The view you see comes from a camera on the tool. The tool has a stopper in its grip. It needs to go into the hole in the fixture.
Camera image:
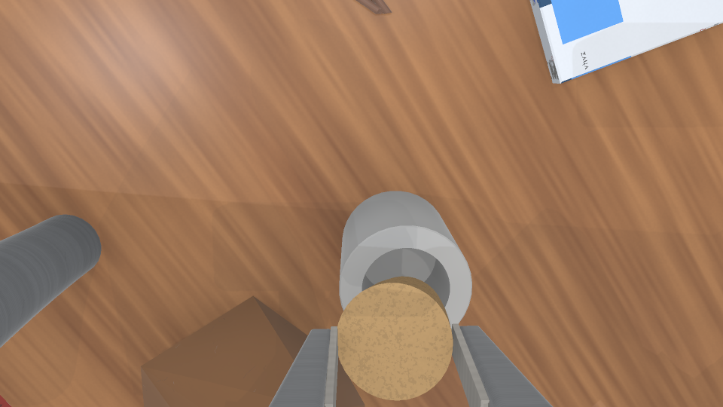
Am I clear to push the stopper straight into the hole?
No. Swing the stopper's tail end 7° to the right and 17° further from the camera, pivoting on its leading end. Shift the stopper 0.22 cm to the right and 0.36 cm nearer to the camera. Then guide it straight in.

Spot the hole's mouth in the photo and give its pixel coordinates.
(405, 289)

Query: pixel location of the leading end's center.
(404, 316)

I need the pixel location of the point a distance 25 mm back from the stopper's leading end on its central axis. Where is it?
(395, 337)

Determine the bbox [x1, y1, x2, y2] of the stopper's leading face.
[364, 276, 444, 357]

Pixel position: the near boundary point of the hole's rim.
(397, 249)

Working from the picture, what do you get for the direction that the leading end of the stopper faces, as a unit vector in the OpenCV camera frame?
[0.15, 0.00, 0.99]

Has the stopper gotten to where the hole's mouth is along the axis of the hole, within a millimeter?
no

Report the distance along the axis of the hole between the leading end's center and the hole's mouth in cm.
1.01 cm

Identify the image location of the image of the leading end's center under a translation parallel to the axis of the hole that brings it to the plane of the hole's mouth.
(401, 302)
